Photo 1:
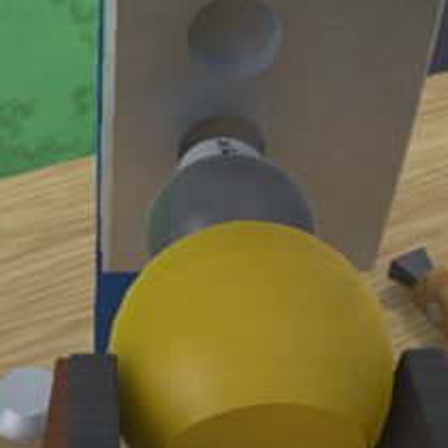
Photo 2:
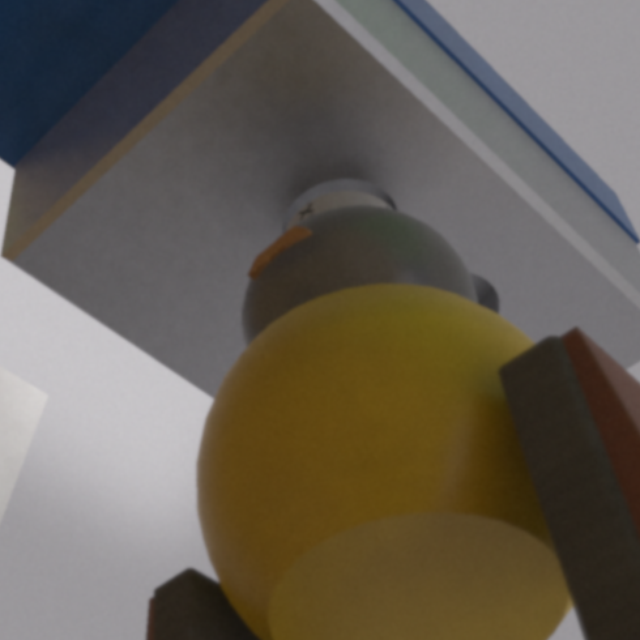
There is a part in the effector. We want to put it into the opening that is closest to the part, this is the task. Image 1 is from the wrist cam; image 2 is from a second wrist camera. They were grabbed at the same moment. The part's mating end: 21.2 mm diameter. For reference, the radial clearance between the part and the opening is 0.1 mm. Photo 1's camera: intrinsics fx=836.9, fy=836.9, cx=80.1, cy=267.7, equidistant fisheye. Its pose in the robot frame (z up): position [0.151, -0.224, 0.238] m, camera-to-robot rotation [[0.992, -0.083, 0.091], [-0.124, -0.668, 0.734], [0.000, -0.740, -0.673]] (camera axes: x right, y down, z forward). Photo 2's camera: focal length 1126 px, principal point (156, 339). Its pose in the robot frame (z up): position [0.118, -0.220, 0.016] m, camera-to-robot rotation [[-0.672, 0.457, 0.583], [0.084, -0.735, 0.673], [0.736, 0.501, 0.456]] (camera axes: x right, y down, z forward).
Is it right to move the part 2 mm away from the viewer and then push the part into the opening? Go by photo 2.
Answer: Not yet. Swing the part's back end 2.7° away from the viewer, pivoting on its leading end. Then make that move, and push it straight in.
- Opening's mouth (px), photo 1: (221, 151)
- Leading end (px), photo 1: (220, 172)
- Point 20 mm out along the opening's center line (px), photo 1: (233, 201)
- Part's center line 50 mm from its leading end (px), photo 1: (244, 331)
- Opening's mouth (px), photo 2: (340, 227)
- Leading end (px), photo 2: (341, 238)
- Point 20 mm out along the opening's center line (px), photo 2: (354, 298)
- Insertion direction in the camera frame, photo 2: [0.00, -0.67, 0.74]
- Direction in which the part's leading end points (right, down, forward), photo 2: [0.01, -0.64, 0.77]
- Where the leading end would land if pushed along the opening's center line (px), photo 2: (337, 218)
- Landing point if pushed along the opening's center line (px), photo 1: (217, 157)

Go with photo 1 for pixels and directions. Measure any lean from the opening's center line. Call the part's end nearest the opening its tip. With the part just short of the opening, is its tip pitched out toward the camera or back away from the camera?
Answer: Out toward the camera

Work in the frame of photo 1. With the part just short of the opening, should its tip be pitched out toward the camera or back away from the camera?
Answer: Back away from the camera
